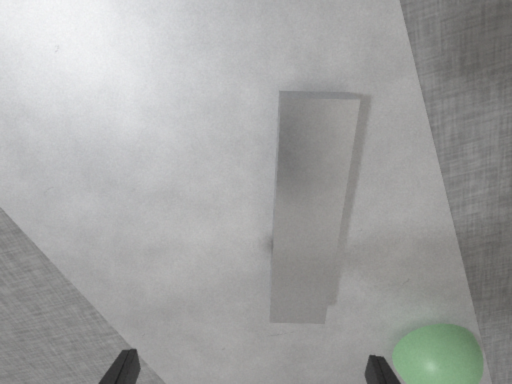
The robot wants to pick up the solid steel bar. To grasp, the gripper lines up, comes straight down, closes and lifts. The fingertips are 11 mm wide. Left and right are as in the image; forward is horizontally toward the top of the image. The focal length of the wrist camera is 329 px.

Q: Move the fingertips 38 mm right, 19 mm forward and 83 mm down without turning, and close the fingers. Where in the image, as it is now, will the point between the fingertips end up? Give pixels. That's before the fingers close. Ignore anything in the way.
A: [324, 201]

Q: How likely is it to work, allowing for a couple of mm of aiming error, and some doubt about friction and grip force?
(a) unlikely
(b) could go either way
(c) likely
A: c
